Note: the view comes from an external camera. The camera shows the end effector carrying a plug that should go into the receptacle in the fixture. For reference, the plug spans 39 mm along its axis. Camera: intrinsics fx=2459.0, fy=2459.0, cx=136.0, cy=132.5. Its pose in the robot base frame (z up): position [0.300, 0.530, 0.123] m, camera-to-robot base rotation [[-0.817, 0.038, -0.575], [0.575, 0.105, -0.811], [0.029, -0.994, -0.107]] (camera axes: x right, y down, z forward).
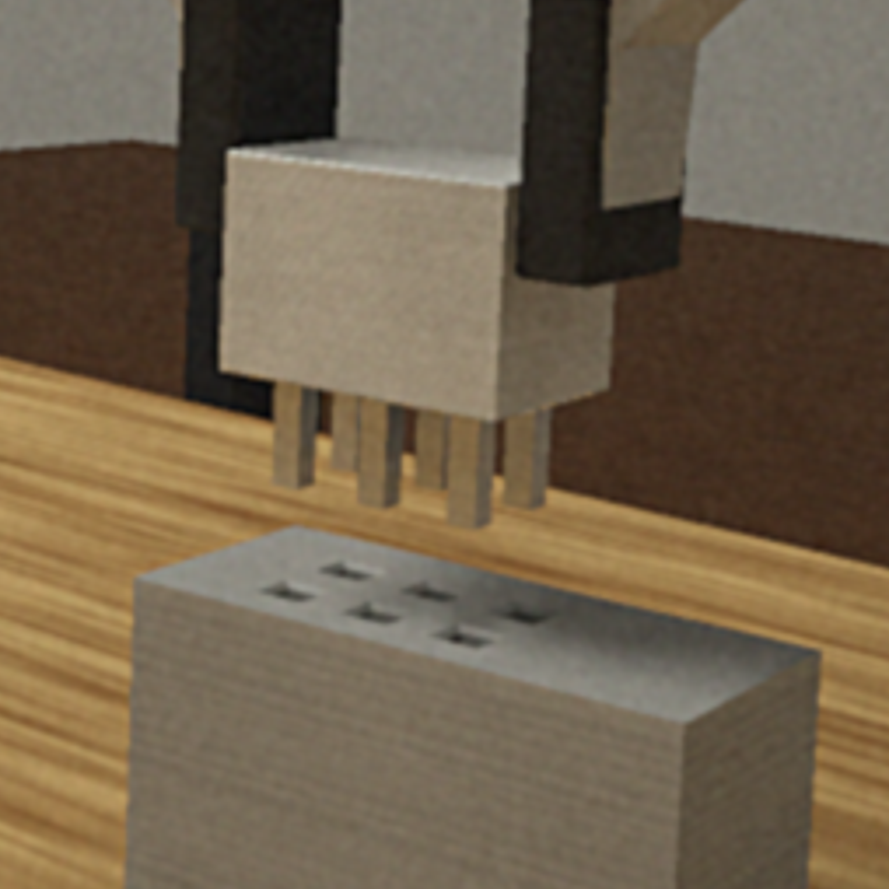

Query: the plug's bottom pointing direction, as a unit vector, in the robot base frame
[0.00, 0.00, -1.00]
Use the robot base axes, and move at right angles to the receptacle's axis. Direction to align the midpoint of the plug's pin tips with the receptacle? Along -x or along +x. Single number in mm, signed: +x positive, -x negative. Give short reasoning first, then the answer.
Move right ≈ 0.5 mm, along [-0.74, 0.67, 0.00]
Move to the far side ≈ -0.1 mm, along [-0.67, -0.74, 0.00]
x: 0.5 × -0.74 + -0.1 × -0.67 = -0.3 mm
=> -0.3
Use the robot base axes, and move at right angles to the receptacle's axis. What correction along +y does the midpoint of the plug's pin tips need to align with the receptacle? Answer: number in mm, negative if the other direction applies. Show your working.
Move right ≈ 0.5 mm, along [-0.74, 0.67, 0.00]
Move to the far side ≈ -0.1 mm, along [-0.67, -0.74, 0.00]
y: 0.5 × 0.67 + -0.1 × -0.74 = 0.4 mm
=> 0.4
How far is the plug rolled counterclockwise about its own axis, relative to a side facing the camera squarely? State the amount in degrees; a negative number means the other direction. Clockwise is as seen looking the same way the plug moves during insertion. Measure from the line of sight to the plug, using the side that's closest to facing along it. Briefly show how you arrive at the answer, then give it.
Across its bottom, its midline runs from (310, 473) to (510, 517)
Square to the camera, that would run from (288, 487) to (527, 502)
So it's rolled about 33° clockwise
=> -33
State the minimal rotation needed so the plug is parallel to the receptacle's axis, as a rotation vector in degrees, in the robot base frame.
[0, 0, 0]
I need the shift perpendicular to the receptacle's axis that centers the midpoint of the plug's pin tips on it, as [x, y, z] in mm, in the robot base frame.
[-0.3, 0.4, 0.0]
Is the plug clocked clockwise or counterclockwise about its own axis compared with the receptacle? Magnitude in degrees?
0 degrees
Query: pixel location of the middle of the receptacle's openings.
(407, 602)
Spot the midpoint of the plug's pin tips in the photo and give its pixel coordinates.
(407, 495)
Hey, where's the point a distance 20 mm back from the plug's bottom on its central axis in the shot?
(415, 325)
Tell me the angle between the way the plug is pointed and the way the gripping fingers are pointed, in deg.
0 degrees
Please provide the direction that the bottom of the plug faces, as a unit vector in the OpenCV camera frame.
[-0.03, 0.99, 0.11]
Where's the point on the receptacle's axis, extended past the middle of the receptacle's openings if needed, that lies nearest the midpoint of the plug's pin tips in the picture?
(411, 495)
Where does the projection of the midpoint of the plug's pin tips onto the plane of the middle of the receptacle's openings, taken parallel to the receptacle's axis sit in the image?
(402, 601)
